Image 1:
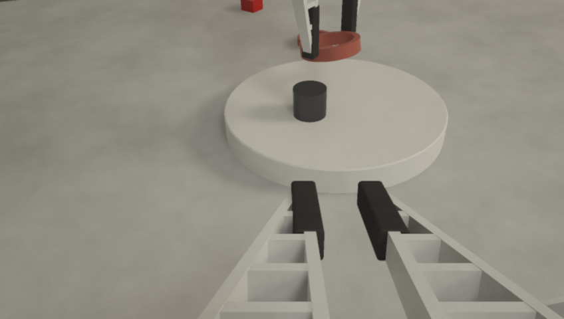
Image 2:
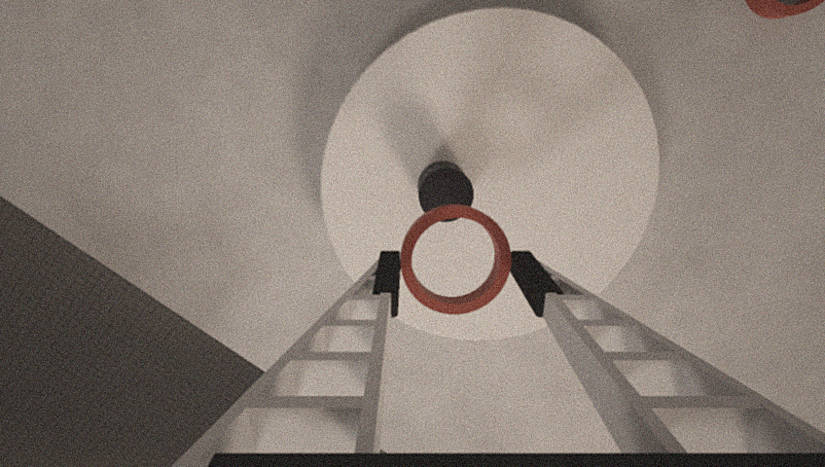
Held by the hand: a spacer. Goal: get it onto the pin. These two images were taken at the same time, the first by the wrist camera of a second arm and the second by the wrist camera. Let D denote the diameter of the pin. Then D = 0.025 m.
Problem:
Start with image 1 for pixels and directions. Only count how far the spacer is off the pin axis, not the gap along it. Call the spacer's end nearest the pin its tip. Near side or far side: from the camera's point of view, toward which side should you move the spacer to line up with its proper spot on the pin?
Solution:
Far side
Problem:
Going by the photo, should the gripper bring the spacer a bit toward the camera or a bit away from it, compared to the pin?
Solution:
A bit away from the camera, 8.5 mm.
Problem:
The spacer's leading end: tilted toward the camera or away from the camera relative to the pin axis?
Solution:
Toward
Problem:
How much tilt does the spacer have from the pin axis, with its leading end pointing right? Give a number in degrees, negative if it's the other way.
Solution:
7
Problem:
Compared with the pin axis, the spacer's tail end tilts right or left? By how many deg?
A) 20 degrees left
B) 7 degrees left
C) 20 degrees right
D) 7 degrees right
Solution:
B
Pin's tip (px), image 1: [309, 88]
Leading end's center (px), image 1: [330, 52]
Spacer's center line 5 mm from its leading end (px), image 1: [329, 44]
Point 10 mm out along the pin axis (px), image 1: [309, 75]
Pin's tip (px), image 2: [446, 195]
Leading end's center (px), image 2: [452, 256]
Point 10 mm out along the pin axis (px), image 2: [448, 201]
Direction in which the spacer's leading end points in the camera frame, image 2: [-0.03, -0.17, 0.99]
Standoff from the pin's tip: 31.2 mm
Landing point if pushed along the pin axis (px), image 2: [445, 230]
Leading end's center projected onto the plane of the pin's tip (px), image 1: [329, 93]
